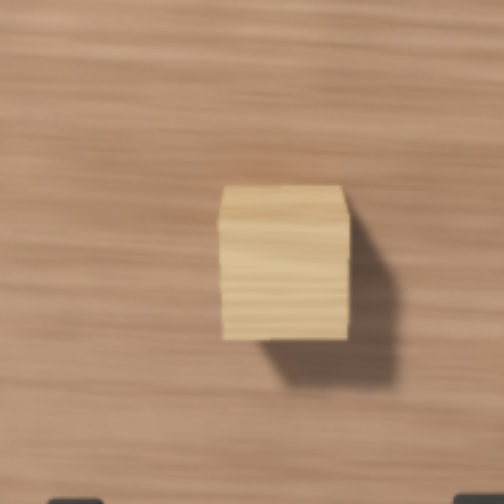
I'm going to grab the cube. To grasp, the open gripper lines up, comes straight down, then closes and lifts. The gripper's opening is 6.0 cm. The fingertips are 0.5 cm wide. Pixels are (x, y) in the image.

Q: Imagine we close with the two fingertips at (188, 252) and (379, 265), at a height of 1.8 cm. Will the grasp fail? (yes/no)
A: no
